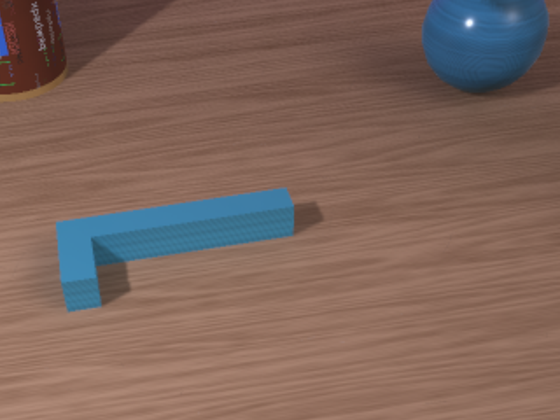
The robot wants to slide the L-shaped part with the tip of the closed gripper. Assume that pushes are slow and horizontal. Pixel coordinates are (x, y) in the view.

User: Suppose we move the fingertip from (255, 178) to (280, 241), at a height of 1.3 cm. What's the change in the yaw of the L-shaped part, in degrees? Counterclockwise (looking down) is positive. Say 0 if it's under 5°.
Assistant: -33
